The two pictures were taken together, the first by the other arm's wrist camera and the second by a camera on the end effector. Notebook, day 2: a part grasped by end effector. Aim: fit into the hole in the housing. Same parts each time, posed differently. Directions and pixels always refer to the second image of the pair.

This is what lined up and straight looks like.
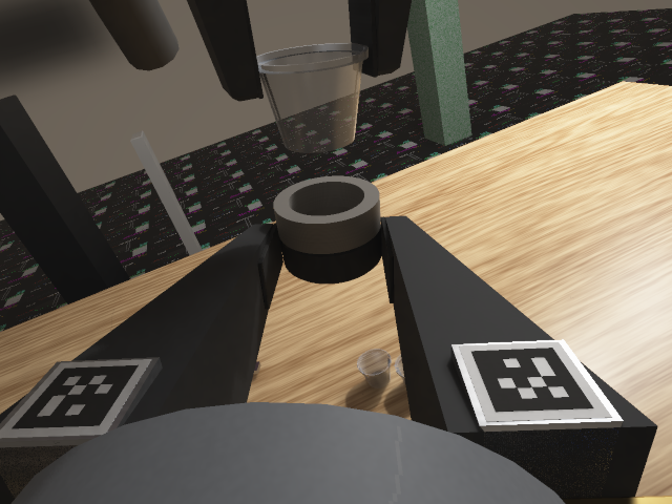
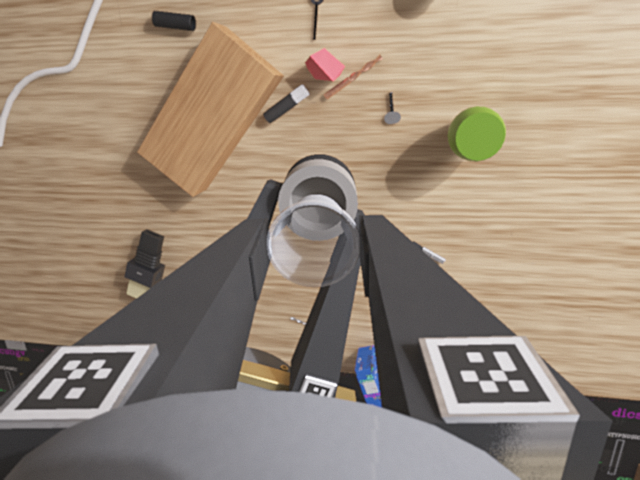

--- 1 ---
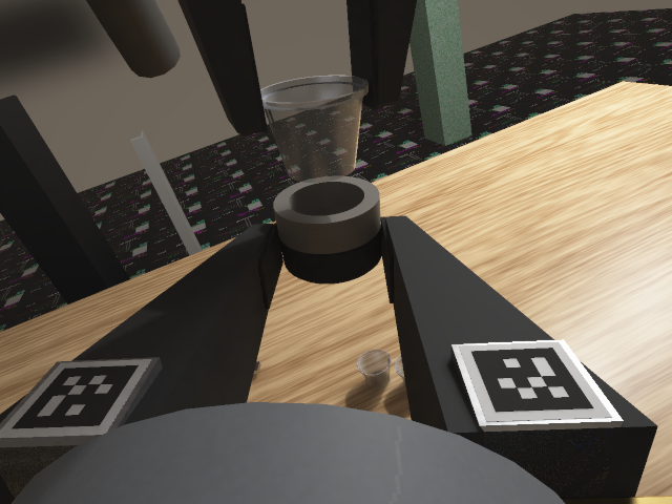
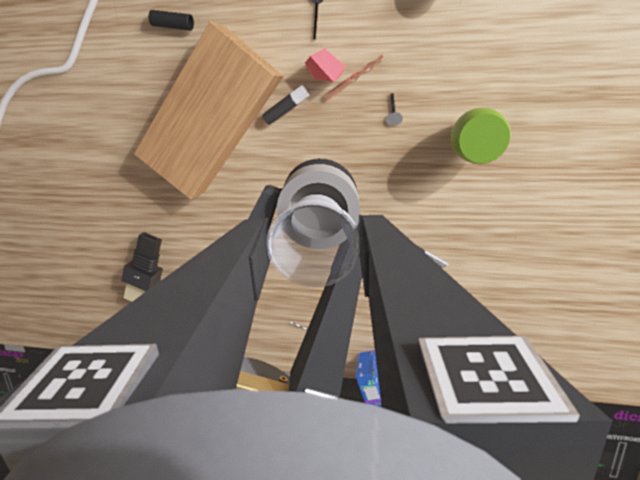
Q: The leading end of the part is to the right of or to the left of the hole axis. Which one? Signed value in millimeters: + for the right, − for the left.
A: -0.5

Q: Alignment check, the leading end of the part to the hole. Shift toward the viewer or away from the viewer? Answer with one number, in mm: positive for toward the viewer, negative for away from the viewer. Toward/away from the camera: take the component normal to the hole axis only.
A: 0.1

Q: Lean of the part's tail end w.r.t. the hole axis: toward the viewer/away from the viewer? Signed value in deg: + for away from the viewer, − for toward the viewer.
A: 0

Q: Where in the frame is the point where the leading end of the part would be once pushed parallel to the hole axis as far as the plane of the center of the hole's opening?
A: (317, 211)

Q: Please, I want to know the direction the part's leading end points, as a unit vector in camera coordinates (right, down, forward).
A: [0.03, -0.41, 0.91]

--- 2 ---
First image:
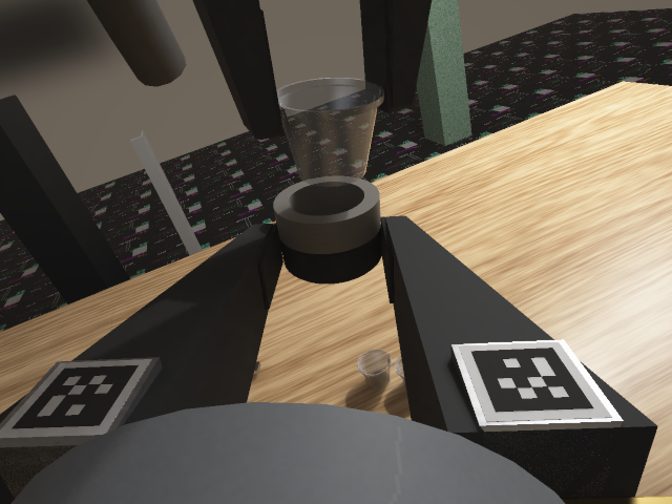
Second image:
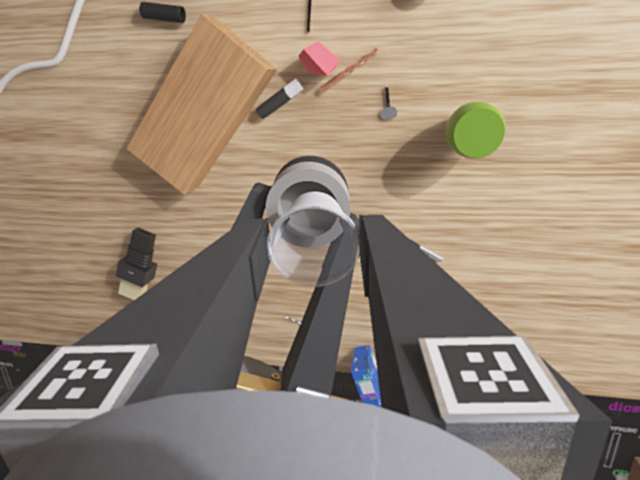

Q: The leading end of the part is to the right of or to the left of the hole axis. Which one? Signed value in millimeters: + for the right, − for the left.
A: 3.1

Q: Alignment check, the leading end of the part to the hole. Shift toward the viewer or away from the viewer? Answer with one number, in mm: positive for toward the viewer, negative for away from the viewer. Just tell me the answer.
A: -0.6

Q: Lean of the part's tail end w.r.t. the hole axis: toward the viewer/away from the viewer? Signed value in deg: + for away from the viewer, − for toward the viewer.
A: 4

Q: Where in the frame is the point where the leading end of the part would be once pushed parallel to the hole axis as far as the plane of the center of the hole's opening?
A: (315, 209)

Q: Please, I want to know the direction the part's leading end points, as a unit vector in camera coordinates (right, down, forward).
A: [0.00, -0.49, 0.87]
